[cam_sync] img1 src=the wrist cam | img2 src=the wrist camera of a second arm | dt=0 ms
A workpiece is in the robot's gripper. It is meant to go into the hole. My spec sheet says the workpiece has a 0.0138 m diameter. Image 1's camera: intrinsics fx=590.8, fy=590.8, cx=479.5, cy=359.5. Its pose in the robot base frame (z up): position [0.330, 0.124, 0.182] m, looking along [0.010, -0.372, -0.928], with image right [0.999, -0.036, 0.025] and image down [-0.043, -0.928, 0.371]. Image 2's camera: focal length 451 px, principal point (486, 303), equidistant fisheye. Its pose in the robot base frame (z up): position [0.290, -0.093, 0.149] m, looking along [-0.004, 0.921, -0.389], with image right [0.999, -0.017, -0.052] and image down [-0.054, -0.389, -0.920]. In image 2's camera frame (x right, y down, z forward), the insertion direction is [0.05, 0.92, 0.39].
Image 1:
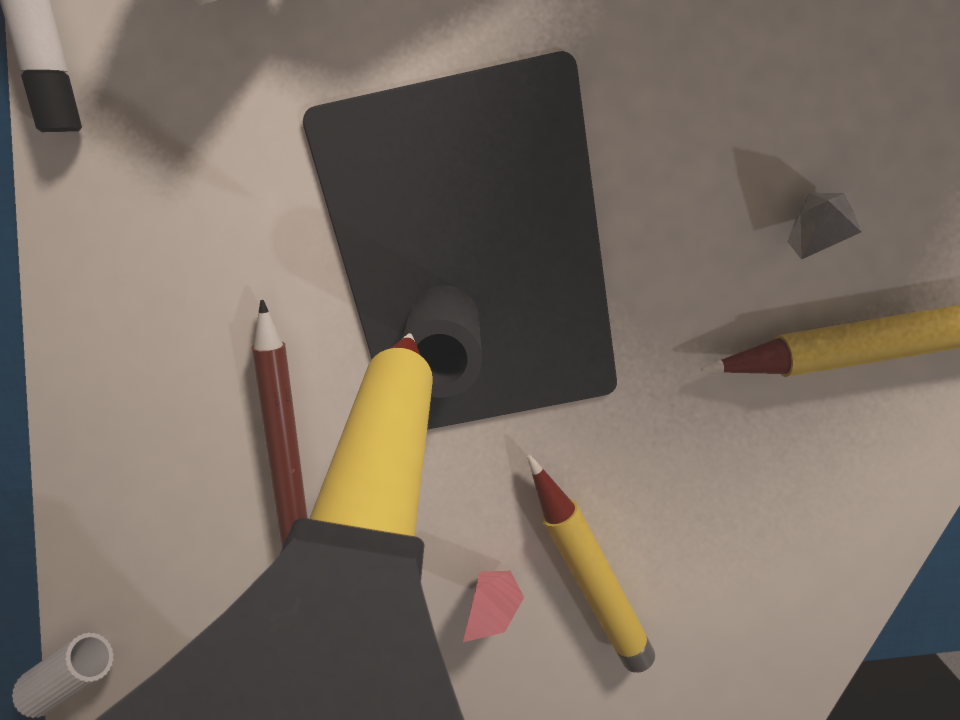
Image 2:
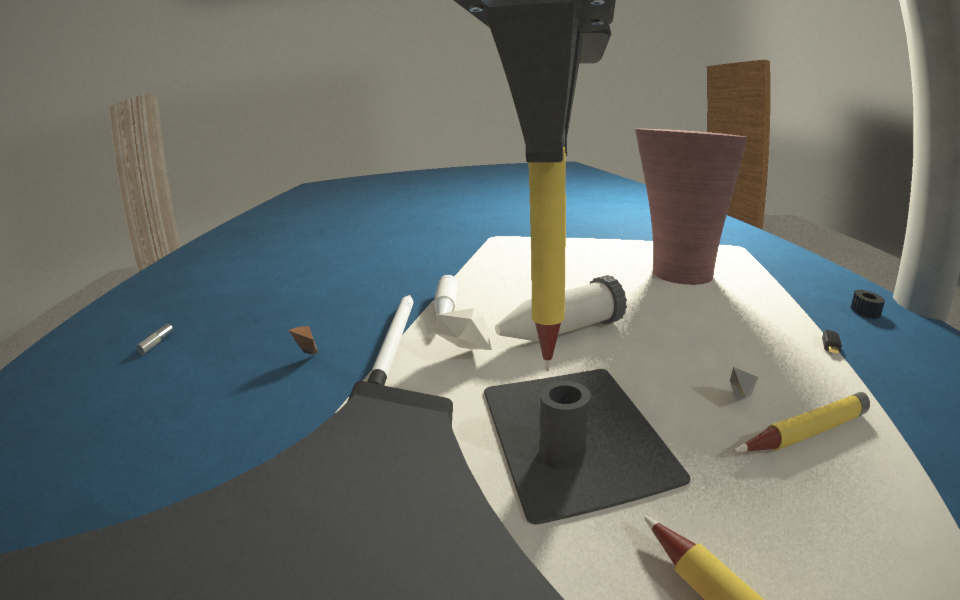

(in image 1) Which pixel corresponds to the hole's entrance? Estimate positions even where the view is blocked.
(440, 359)
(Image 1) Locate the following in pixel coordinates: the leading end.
(409, 336)
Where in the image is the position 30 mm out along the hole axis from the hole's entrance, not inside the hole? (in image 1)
(434, 411)
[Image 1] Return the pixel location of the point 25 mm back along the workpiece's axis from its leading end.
(399, 377)
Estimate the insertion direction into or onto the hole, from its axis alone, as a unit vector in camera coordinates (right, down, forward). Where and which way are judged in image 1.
[-0.02, -0.37, 0.93]
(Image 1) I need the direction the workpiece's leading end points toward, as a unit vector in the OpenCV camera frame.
[-0.03, -0.38, 0.93]
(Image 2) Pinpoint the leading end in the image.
(547, 370)
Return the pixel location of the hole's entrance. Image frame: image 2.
(565, 394)
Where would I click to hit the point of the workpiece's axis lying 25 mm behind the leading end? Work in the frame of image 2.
(548, 319)
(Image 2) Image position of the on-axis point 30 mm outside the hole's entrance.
(567, 332)
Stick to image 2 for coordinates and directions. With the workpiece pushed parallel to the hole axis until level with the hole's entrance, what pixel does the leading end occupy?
(547, 383)
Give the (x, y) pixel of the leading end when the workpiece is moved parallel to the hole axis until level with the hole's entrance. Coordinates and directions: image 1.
(411, 327)
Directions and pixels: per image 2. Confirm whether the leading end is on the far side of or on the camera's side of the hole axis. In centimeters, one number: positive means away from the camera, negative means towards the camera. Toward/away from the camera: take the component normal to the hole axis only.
0.81
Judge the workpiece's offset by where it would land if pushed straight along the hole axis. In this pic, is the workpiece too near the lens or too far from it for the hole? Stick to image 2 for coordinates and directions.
Too far
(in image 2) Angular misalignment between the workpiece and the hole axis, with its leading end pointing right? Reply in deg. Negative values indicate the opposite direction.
0
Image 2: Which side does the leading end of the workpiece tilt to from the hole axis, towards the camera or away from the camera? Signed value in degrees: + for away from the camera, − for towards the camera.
0
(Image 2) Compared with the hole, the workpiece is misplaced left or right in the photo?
Left
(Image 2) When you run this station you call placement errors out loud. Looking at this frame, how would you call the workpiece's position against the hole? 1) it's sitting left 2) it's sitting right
1
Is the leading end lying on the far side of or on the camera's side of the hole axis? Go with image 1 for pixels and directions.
camera's side
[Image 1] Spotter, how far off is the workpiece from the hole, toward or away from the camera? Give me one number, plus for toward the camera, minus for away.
+7.6 mm
